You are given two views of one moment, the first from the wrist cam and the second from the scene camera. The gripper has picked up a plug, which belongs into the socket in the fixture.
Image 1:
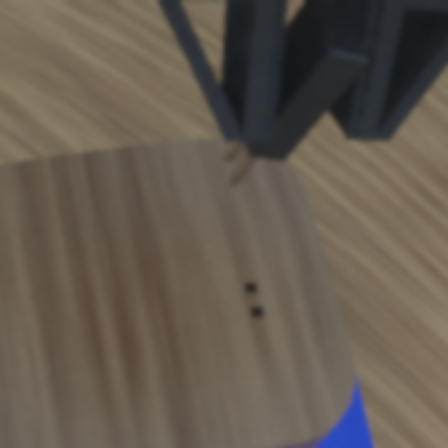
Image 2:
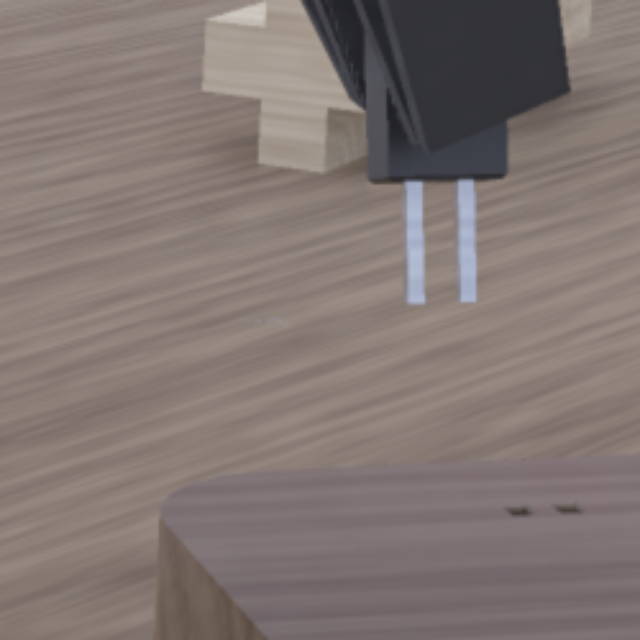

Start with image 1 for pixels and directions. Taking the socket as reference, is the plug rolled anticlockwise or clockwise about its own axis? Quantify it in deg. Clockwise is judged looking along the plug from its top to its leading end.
3° clockwise
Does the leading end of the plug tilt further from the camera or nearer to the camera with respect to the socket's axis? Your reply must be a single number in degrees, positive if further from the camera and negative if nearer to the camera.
-7
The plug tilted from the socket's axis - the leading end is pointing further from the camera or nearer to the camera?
nearer
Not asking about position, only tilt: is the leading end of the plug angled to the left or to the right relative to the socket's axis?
left
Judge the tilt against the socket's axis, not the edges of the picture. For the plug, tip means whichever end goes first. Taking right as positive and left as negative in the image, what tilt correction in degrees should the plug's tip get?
14°
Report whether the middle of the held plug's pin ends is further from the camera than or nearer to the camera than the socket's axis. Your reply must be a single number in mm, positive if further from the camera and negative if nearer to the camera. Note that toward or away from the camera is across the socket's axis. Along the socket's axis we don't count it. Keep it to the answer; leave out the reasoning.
7.1
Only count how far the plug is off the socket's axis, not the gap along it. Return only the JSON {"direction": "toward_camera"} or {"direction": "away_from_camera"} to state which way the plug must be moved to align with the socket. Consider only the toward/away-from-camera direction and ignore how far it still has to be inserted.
{"direction": "toward_camera"}
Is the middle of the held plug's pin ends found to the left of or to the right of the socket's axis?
left
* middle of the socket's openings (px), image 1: [254, 298]
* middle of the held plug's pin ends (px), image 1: [229, 170]
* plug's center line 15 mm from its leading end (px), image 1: [287, 93]
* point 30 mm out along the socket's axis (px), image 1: [308, 170]
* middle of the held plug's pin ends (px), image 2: [440, 302]
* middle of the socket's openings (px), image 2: [545, 509]
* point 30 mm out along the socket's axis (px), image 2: [581, 73]
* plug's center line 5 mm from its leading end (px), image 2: [438, 225]
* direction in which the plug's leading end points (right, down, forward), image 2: [0.03, 1.00, 0.04]
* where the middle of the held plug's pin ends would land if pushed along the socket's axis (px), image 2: [423, 533]
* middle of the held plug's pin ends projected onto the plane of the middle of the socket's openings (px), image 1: [211, 236]
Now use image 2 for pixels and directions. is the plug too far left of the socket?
yes
